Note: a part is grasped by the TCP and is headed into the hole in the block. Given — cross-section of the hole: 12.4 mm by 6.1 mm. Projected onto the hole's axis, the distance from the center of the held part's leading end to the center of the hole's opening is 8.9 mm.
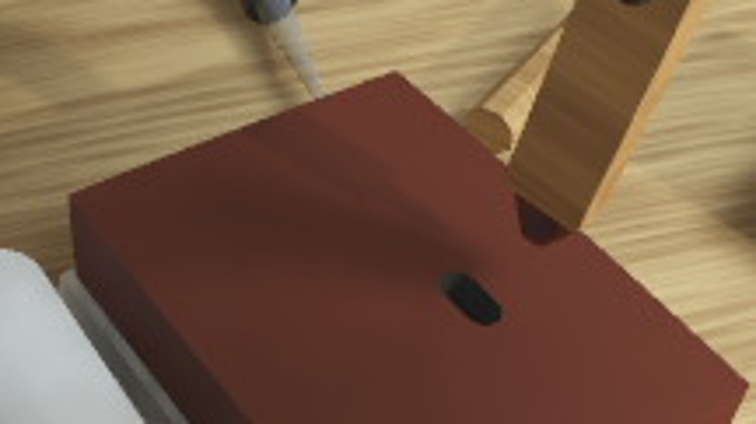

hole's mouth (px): (469, 297)
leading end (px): (533, 238)
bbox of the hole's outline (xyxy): [438, 271, 502, 325]
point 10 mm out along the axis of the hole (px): (480, 251)
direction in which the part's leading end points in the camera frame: [-0.19, 0.56, 0.81]
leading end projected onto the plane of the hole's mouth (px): (522, 279)
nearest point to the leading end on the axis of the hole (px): (478, 256)
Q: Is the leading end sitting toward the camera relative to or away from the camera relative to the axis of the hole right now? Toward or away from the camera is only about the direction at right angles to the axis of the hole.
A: away
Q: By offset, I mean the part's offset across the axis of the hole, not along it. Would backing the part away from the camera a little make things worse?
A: Yes
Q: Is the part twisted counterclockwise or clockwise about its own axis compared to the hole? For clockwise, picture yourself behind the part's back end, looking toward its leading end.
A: counterclockwise
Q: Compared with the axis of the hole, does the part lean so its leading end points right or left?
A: left
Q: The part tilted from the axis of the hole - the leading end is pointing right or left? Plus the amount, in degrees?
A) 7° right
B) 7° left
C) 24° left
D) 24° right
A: B
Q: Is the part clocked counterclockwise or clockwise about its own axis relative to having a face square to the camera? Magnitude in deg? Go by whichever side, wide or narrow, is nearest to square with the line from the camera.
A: 14° clockwise
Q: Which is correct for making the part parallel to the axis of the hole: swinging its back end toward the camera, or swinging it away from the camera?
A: away
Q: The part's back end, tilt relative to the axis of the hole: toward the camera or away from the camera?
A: toward
